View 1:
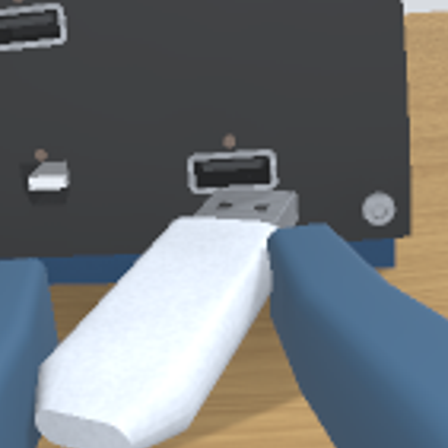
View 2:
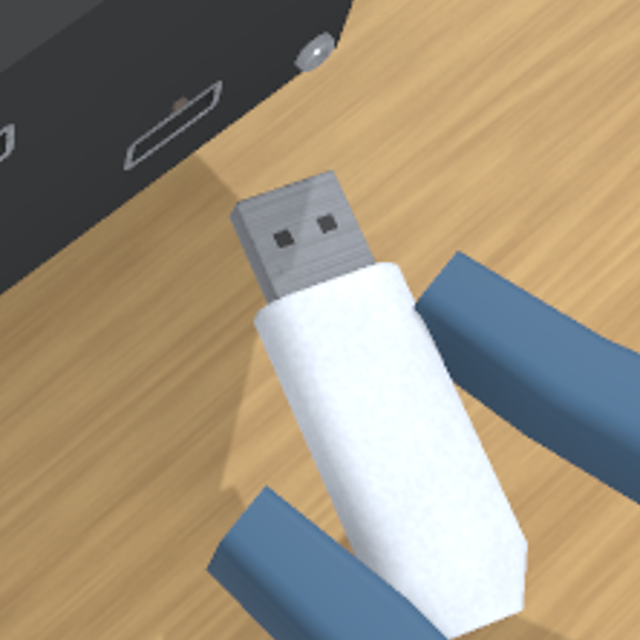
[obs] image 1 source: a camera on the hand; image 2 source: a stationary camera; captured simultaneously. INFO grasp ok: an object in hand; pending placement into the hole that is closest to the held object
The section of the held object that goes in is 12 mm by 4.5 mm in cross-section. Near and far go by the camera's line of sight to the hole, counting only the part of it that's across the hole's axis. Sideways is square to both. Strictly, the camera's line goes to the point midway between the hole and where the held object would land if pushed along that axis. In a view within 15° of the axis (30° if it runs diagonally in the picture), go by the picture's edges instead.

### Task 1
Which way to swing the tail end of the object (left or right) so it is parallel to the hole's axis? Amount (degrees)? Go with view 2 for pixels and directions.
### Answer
right, 19°

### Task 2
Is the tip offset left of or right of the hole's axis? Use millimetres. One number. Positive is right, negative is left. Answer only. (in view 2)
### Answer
+3.5

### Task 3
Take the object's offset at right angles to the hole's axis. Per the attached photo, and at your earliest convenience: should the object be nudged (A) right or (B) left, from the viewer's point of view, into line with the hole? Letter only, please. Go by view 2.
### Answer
B

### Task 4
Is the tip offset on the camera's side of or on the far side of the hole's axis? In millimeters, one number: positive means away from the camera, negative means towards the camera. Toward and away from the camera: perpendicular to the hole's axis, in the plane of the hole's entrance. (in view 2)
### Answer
+2.5

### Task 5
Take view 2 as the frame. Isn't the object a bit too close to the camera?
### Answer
No
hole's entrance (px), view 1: (232, 172)
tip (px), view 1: (257, 203)
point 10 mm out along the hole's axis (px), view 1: (229, 191)
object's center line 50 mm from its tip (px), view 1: (86, 428)
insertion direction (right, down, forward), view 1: [0.18, -0.24, 0.95]
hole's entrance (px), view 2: (173, 125)
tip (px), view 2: (280, 191)
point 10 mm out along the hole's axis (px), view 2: (232, 187)
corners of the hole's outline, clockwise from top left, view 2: (133, 145), (216, 85), (211, 105), (130, 164)
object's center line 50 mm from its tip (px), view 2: (472, 619)
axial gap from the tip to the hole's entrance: 13.4 mm
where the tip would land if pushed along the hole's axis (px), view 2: (200, 108)
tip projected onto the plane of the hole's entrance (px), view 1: (259, 175)
